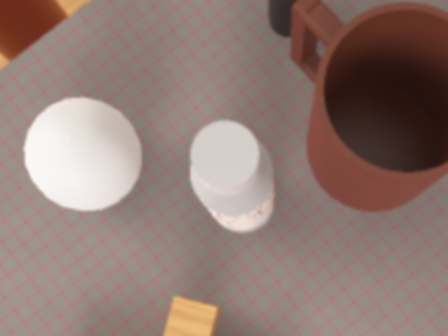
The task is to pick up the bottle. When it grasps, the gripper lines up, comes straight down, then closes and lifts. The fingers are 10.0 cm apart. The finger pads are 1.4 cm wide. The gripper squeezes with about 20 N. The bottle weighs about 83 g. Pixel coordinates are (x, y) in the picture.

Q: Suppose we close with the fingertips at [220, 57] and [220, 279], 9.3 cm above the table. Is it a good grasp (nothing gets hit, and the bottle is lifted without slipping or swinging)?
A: Yes.
